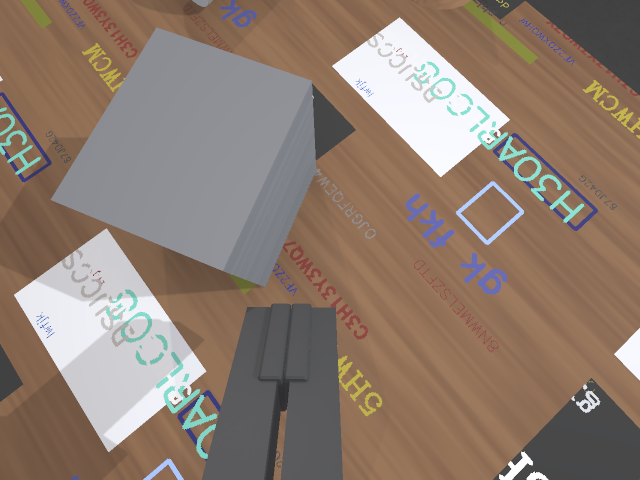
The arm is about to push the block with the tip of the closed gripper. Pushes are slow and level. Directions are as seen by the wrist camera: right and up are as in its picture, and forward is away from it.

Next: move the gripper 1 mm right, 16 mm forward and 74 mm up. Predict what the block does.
It slides, and turns counterclockwise by about 15° (seen from above).

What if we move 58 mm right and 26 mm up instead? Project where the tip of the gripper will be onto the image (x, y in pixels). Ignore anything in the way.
(467, 242)

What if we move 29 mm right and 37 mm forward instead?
(364, 299)

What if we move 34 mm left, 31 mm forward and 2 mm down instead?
(220, 306)

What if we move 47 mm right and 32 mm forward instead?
(407, 301)
